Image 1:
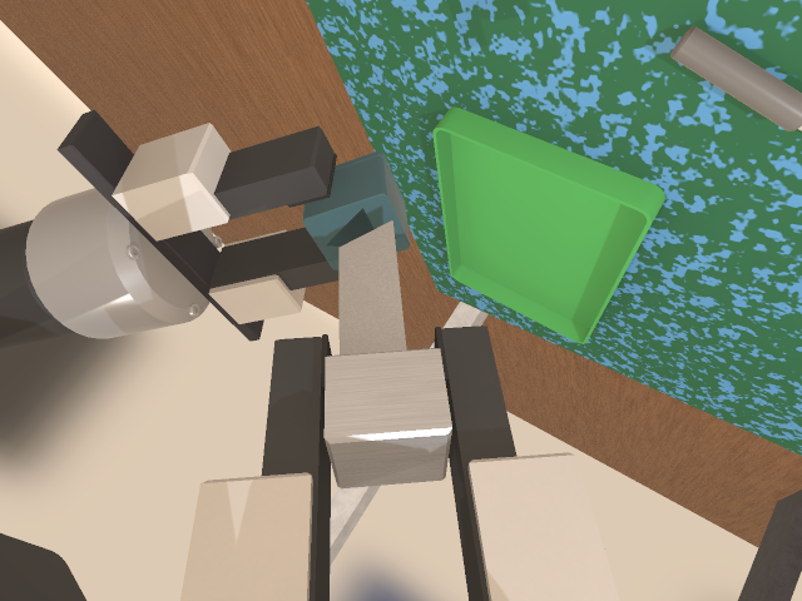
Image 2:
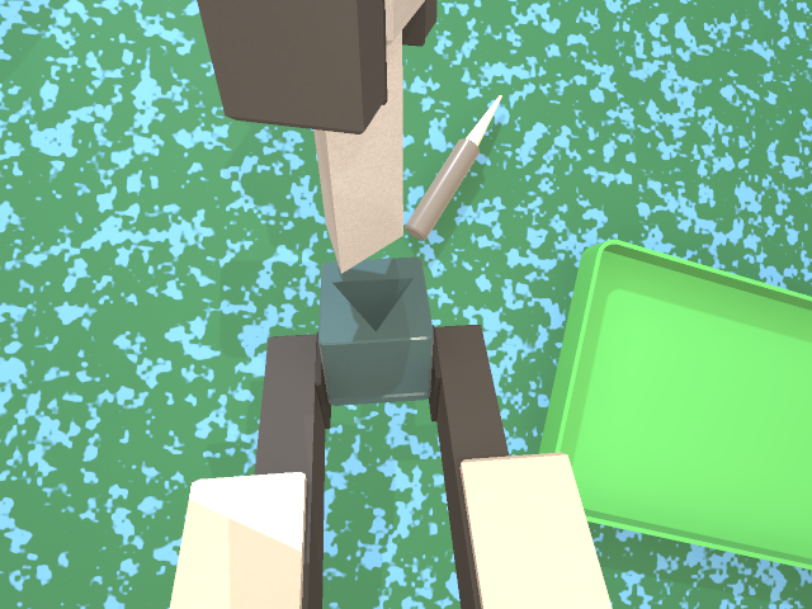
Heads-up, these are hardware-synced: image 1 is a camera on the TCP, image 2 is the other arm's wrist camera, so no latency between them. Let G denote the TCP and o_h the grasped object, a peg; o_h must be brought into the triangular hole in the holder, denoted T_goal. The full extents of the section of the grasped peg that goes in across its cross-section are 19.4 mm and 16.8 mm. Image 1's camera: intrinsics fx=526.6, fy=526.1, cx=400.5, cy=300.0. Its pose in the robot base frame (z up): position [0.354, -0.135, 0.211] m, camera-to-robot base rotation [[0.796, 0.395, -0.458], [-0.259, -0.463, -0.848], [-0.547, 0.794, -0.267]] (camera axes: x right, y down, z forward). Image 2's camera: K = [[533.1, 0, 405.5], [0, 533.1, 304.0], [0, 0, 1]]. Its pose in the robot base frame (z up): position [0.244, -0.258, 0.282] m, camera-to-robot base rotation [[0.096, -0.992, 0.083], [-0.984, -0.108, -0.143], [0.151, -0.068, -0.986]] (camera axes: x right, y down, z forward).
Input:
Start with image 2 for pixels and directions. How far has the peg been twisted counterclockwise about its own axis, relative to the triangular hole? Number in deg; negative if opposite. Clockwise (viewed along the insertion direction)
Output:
-19
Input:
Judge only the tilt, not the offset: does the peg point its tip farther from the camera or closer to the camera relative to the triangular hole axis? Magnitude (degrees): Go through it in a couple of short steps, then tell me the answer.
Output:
If it were straight, the peg would be seen about 53° from end-on
It's seen about 53° from end-on
Its rear end leans 53 - 53 = 0°
=> 0 deg
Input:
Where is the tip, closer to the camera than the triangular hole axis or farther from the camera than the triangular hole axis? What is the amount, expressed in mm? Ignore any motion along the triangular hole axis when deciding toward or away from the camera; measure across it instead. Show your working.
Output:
Image 2: tip at (356, 243), triangular hole at (373, 296)
Image 1: tip at (375, 245), triangular hole at (358, 235)
Let g be the gap along the axis, d the offset away from image 2's camera, and s the offset to the right in image 2
s ≈ -3.1 mm
In image 2 it looks 12.5 mm out along the axis: 0.73 g + 0.68 d + 0.01 s = 12.5
In image 1 it looks 5.2 mm across the axis (right is positive): 0.93 d + 0.38 s = 5.2
Solving: g = 10.8 mm, d = 6.9 mm
=> farther, 6.9 mm
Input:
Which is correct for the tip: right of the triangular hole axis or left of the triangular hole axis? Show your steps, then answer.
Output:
Tip at (356, 243), triangular hole at (373, 296)
Gap along the axis ≈ 10.7 mm
Pushed straight in, it lands at (359, 278)
Its miss has a component of 13.0 px left
Scale that way ≈ 4.14 px/mm
Offset = 13.0 / 4.14 = 3.1 mm
=> left
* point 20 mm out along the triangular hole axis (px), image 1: (359, 280)
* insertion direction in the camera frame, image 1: [-0.08, -0.76, 0.65]
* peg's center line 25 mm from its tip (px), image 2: (348, 143)
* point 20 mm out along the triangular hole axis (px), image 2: (370, 227)
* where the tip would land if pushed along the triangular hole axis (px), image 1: (374, 222)
